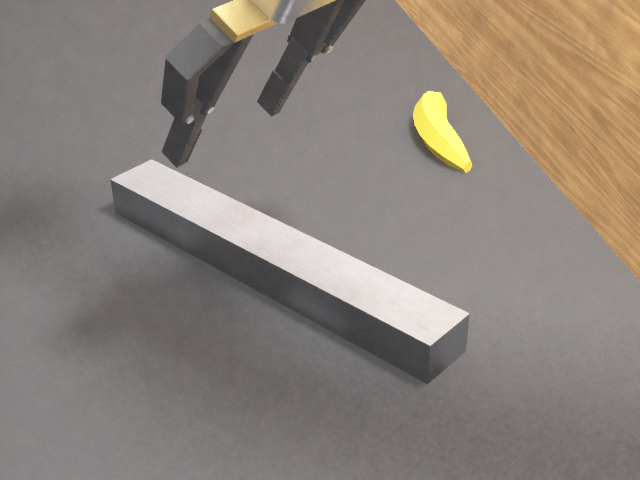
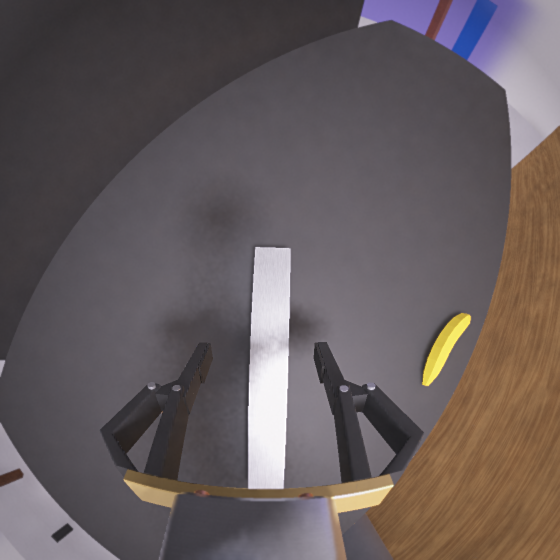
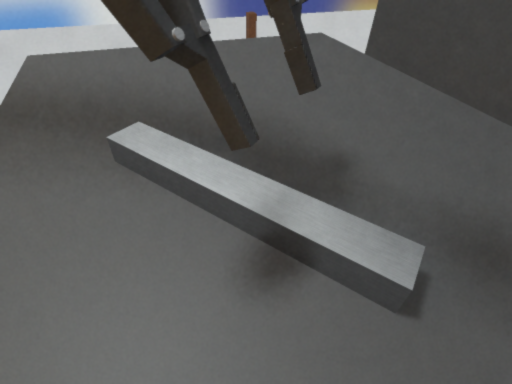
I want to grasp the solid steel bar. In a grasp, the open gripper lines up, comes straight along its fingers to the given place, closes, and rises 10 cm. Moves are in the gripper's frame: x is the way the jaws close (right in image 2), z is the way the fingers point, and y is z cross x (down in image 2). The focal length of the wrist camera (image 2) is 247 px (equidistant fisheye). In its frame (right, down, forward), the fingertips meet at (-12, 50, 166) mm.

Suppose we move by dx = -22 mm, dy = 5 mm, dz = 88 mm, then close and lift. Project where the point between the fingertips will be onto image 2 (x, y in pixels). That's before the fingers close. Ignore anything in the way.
(244, 308)

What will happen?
A finger hits the solid steel bar on the way in.
